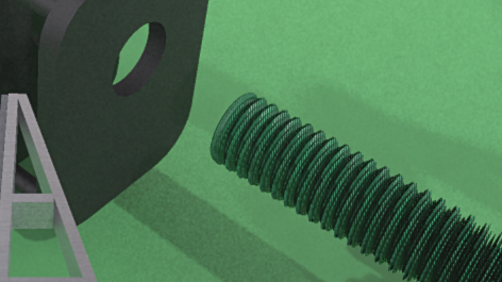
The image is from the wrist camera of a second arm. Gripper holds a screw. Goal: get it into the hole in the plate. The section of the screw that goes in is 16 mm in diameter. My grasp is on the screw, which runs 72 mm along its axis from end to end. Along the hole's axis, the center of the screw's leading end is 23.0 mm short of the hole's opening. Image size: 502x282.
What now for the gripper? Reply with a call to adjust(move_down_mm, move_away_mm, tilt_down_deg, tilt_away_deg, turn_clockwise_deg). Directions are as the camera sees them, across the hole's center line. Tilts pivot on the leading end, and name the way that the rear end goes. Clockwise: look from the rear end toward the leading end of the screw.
adjust(-2.1, -4.0, 0, 0, 0)
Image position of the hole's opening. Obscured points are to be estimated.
(139, 59)
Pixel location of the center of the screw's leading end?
(232, 126)
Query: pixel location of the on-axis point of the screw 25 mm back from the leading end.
(347, 194)
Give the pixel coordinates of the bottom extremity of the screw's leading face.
(213, 157)
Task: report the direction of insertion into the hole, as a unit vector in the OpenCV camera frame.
[-0.72, -0.42, 0.55]
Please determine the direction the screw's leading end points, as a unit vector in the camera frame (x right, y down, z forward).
[-0.72, -0.42, 0.55]
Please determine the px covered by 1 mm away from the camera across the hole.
2.3
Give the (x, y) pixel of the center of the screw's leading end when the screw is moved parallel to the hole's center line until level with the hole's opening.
(142, 72)
